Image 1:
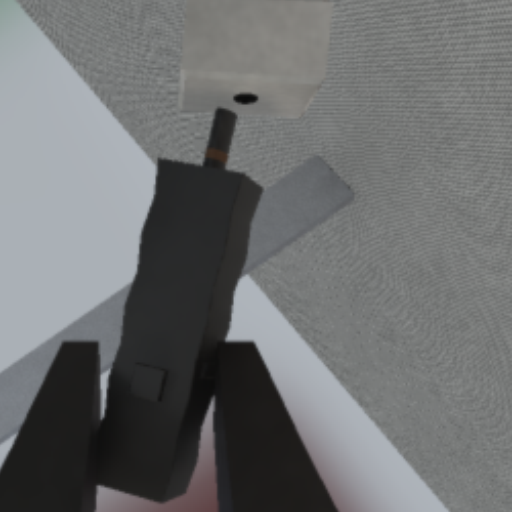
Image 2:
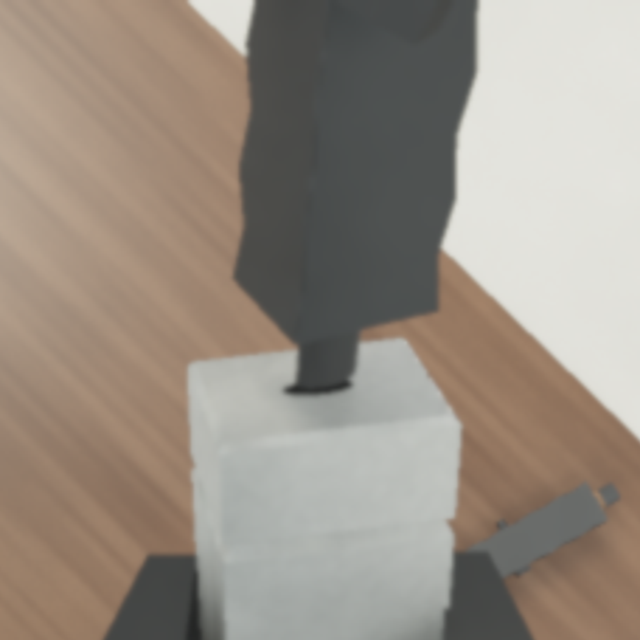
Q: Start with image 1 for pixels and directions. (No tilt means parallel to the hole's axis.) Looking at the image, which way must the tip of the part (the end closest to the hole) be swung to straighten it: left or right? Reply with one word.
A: left
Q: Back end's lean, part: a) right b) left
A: b
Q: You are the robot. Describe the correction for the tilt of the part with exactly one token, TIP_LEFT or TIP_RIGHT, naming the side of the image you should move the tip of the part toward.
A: TIP_LEFT
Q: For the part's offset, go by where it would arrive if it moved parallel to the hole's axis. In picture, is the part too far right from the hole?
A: No
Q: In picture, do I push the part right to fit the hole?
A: Yes
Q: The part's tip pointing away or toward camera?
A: toward
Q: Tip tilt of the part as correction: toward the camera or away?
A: As correction, the tip should be tilted 3° away from the camera.
